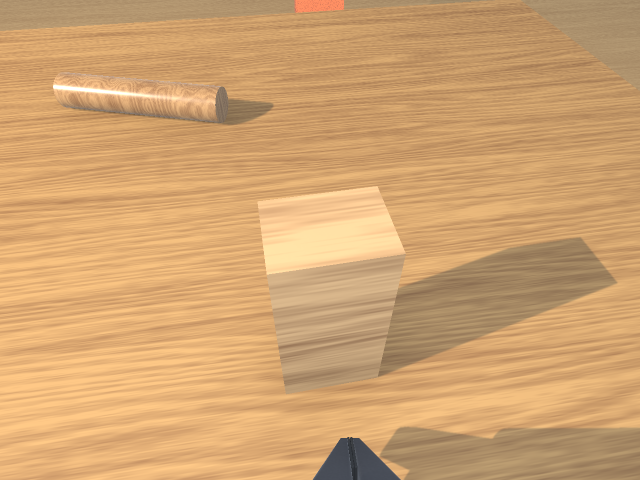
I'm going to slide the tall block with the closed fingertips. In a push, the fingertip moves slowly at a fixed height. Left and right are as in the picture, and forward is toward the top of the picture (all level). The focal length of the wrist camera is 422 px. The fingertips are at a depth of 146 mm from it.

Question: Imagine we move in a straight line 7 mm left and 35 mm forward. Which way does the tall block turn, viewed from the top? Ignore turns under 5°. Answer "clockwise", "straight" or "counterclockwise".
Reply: straight

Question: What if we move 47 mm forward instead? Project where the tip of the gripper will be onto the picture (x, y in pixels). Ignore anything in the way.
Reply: (345, 331)
